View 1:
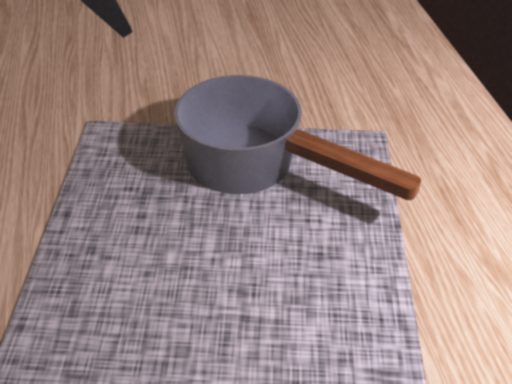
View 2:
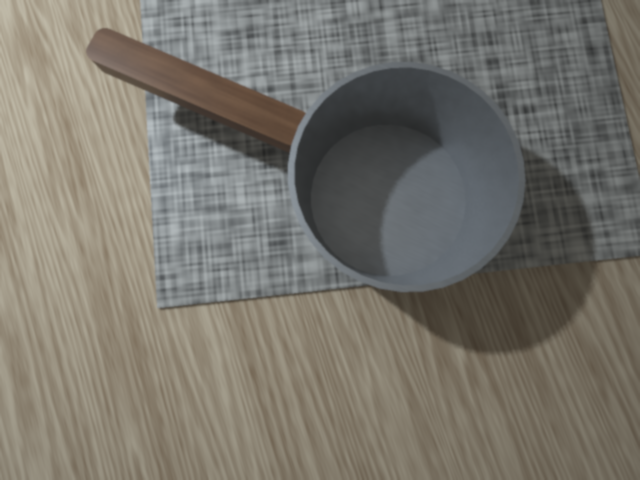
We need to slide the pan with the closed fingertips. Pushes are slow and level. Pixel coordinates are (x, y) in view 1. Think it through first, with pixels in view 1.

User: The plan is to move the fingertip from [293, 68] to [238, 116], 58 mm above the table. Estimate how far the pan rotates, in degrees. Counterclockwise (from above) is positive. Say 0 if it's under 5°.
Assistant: Center of mass: [245, 142]
Looking along the push, its line passes 8 mm right of the center of mass.
Pushing on the right turns it counterclockwise.
Answer: 14
